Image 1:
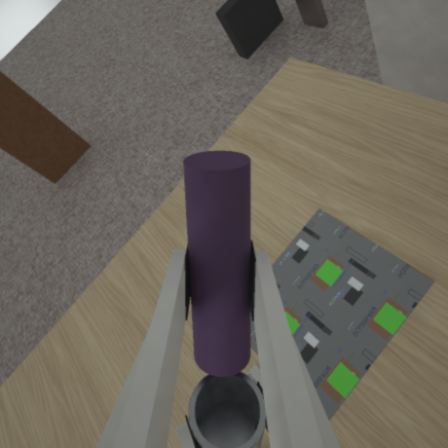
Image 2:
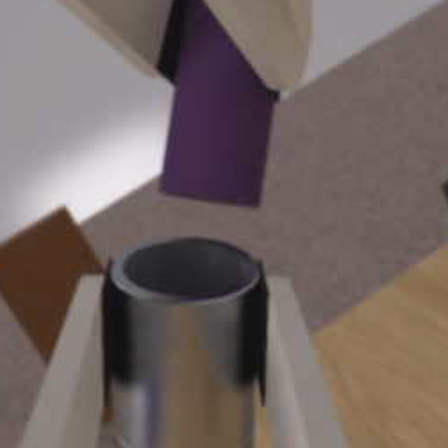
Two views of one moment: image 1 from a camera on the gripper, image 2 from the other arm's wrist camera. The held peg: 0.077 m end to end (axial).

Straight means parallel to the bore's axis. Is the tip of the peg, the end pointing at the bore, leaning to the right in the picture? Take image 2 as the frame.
No
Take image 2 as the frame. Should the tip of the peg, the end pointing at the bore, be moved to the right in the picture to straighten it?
Yes
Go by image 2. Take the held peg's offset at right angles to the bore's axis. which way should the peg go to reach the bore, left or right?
left
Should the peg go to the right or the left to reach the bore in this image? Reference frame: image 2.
The left
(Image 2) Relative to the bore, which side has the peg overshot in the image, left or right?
Right
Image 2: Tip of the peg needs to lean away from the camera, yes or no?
Yes
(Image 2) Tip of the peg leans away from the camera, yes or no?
No
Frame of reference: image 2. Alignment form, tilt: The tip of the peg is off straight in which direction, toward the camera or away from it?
The tip is off straight by 23° toward the camera.
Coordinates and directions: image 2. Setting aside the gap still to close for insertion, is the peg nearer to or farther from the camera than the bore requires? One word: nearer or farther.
farther
